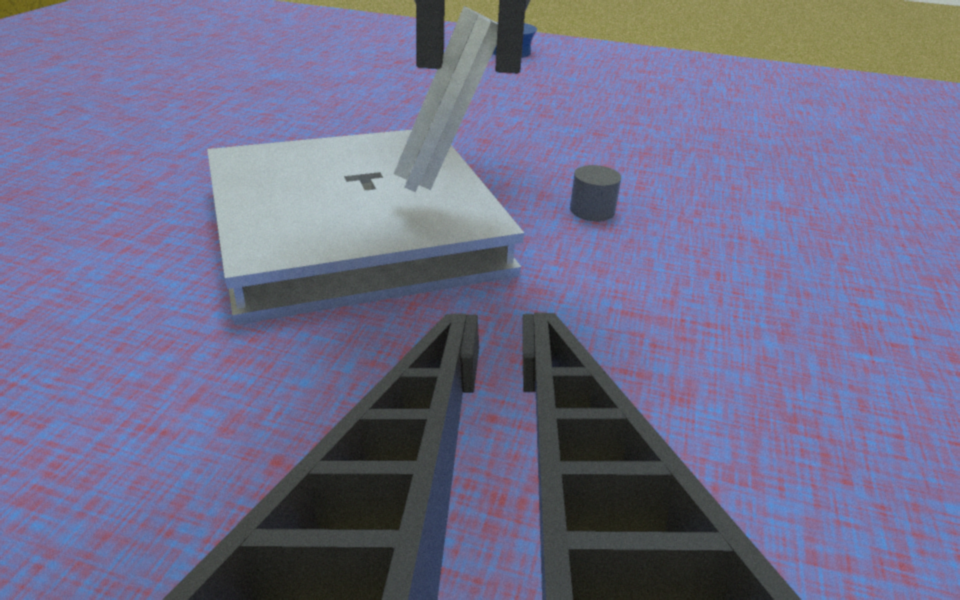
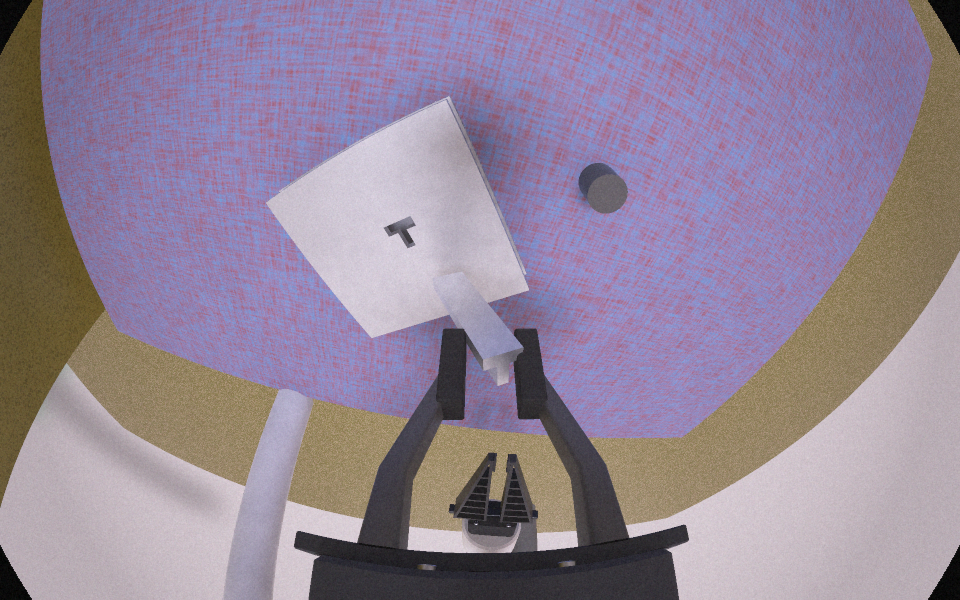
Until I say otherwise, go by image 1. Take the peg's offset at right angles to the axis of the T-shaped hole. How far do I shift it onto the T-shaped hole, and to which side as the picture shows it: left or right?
19 mm to the left
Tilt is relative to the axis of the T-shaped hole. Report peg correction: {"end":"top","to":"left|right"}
{"end":"top","to":"left"}
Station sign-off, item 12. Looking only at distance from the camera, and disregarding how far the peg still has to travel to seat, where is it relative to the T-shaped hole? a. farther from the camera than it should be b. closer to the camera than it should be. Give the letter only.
b
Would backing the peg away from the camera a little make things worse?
No
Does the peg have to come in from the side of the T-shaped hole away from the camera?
No
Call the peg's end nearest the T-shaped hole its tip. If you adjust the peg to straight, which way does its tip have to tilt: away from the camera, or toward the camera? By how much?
Away from the camera, 6 degrees
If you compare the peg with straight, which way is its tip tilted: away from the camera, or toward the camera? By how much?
Toward the camera, 6 degrees
